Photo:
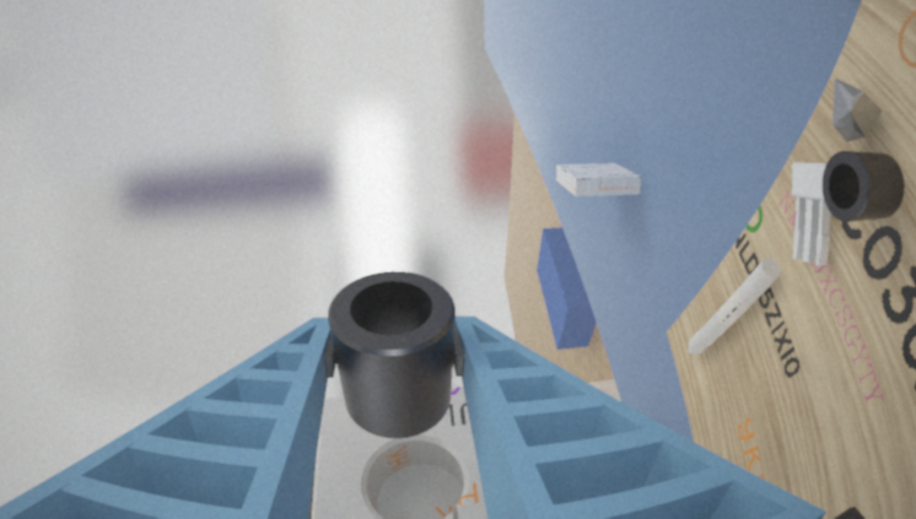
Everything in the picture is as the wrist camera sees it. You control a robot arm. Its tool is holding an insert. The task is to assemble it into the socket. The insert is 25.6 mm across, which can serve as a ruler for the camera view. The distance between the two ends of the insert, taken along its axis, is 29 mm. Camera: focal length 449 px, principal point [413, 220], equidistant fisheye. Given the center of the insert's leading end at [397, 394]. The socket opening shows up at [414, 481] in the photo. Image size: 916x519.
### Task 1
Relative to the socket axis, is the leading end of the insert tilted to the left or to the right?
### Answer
left

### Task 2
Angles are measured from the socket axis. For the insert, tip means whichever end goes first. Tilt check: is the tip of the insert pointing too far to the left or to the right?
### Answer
left

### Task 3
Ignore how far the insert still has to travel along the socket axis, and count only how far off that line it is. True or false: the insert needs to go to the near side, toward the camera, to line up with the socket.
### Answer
True

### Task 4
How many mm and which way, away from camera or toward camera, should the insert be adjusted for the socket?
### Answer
12.9 mm toward the camera.

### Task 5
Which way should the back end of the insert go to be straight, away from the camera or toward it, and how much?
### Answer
Toward the camera, 5 degrees.

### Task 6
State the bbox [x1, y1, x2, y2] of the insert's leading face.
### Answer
[344, 356, 450, 438]

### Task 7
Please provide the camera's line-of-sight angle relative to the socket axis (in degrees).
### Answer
21°

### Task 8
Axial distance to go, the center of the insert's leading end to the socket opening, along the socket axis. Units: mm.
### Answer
26.1 mm

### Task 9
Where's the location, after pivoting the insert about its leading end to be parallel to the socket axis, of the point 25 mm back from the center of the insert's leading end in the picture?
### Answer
[381, 330]

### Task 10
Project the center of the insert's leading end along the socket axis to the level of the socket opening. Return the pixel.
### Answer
[409, 440]

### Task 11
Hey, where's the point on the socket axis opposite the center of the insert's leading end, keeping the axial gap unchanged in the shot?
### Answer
[402, 442]
